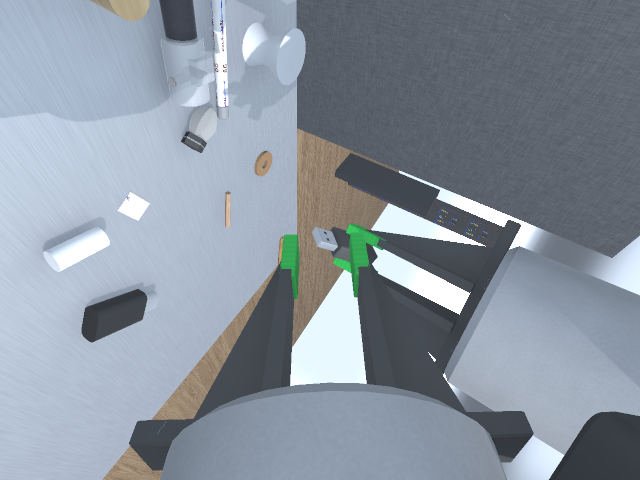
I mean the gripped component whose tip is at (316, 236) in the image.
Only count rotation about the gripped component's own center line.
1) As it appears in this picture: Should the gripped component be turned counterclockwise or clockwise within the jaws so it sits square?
counterclockwise
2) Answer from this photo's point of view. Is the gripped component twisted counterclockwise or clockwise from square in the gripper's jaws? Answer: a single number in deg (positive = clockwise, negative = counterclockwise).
23.6
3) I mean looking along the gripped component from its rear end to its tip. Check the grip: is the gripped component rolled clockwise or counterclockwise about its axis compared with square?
counterclockwise
